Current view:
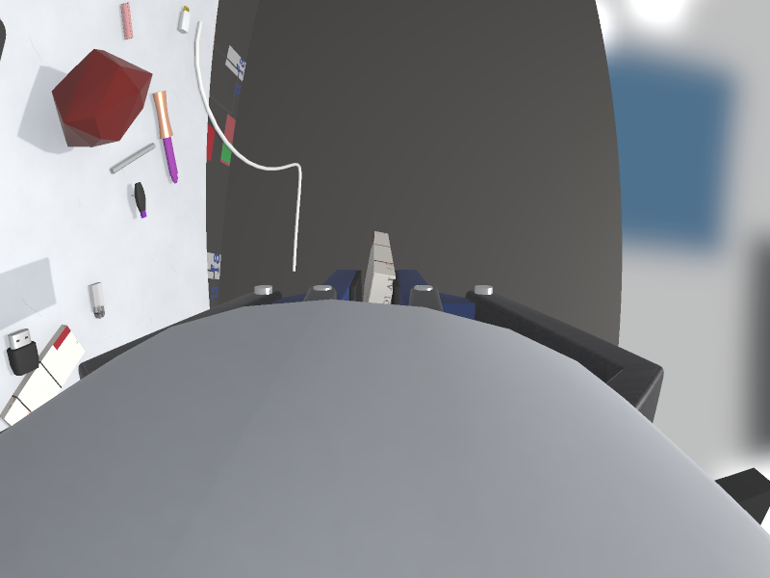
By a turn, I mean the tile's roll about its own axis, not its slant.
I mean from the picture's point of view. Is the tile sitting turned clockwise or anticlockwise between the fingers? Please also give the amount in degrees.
11° clockwise

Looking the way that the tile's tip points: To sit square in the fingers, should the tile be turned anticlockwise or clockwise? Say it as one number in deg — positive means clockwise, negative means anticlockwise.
-11

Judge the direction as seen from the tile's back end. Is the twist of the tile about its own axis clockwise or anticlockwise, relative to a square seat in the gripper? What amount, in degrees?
11° clockwise
